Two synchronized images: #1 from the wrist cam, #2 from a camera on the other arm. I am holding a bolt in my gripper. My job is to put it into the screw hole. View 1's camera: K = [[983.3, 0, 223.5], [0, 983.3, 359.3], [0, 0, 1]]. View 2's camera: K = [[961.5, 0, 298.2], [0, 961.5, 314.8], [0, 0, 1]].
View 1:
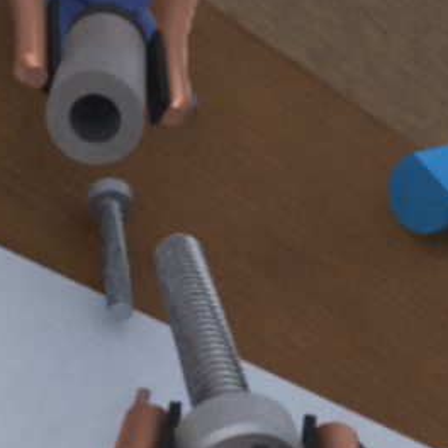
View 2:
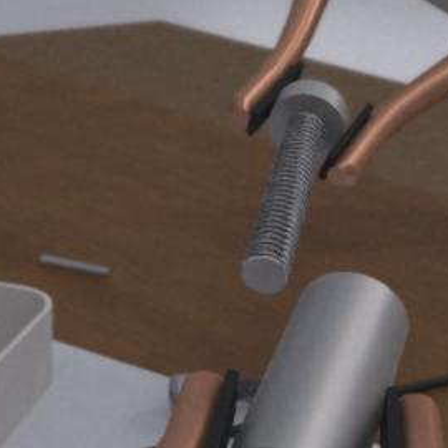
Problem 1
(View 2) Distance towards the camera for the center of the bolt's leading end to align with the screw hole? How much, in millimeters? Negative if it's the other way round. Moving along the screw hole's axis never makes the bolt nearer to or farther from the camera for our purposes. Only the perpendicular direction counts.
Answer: 18
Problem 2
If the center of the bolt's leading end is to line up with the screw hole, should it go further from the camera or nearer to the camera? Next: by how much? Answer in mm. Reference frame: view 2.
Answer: Nearer, 18 mm
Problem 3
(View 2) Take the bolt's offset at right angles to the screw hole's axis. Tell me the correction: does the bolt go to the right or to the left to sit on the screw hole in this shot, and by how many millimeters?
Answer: To the right, 18 millimeters
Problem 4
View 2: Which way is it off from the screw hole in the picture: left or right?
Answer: Left
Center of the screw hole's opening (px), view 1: (95, 118)
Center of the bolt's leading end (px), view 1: (178, 255)
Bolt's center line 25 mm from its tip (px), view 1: (198, 324)
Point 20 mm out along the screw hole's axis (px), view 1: (89, 158)
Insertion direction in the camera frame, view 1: [-0.05, -0.56, 0.82]
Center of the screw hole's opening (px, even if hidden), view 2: (352, 317)
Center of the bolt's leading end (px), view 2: (263, 276)
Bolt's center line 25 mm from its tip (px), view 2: (284, 204)
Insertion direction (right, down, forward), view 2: [-0.28, 0.62, -0.74]
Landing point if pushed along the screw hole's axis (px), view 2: (229, 341)
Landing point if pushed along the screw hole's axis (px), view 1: (176, 208)
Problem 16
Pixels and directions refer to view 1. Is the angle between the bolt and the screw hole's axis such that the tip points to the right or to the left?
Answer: Left
